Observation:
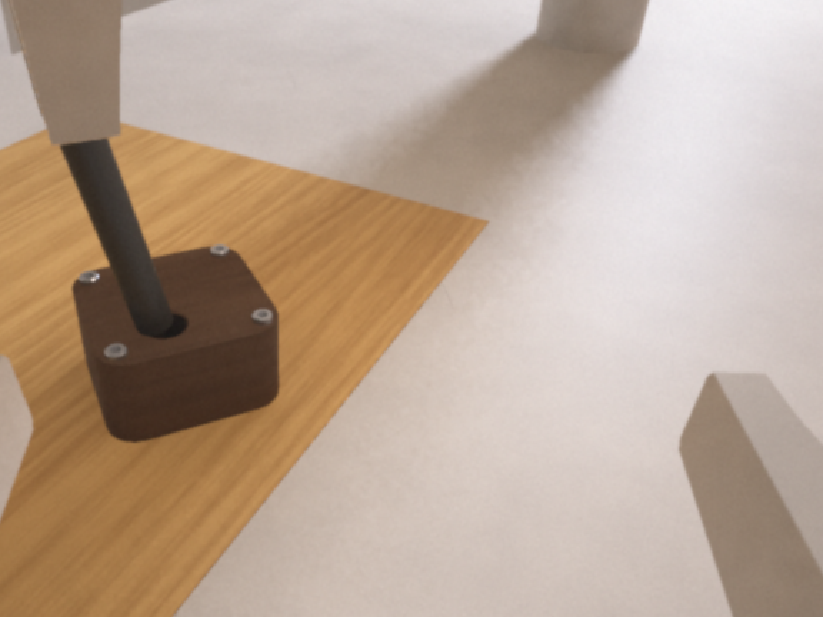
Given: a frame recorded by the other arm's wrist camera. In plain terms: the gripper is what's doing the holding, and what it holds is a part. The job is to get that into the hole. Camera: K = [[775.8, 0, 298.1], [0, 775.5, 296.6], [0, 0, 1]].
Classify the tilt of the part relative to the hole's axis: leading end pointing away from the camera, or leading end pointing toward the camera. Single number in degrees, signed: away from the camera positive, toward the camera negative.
+7
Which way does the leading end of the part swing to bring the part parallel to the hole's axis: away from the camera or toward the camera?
Toward
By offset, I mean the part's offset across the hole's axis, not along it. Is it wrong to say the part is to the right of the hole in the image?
Yes
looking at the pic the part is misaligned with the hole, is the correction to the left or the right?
to the right
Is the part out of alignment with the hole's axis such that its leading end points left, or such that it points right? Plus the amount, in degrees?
Right, 10°
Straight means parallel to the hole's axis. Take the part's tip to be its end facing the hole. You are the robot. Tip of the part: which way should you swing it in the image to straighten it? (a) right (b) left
b
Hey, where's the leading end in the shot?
[154, 322]
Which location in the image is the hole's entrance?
[164, 324]
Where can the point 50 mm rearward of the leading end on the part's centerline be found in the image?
[94, 170]
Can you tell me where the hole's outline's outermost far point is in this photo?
[163, 311]
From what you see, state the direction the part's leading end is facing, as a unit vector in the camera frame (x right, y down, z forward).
[0.14, 0.71, 0.69]
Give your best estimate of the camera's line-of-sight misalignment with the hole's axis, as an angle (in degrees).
54°
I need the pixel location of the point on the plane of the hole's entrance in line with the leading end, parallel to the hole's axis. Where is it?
[155, 325]
